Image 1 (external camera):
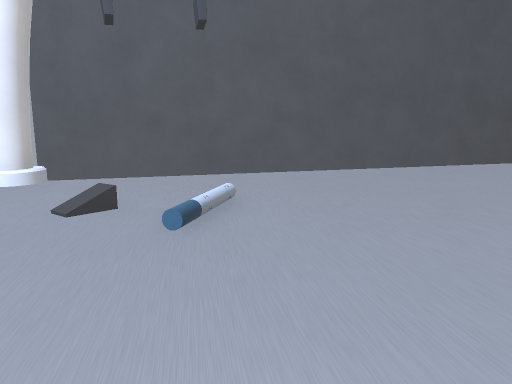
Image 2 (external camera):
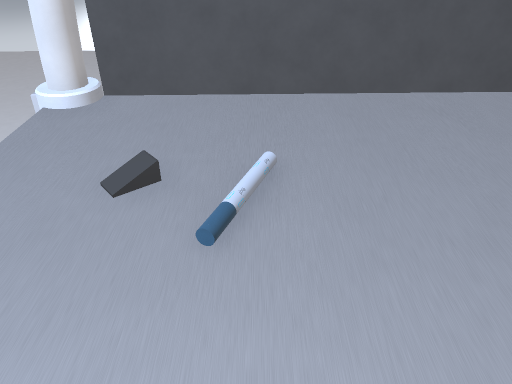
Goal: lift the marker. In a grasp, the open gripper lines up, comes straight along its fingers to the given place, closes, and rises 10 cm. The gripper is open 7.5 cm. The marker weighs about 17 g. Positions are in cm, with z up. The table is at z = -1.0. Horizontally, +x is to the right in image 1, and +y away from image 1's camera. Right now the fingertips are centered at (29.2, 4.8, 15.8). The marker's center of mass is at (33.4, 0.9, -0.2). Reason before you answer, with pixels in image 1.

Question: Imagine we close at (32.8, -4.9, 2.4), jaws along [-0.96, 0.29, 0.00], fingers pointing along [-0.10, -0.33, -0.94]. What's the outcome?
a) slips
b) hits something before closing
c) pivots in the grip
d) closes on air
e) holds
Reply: Open fingertips: (141, 181) and (234, 183)
Their height above the table: 3.4 cm
Way in: clear.
Between the pads: nothing. They close 1.6 cm short of it.
Answer: d
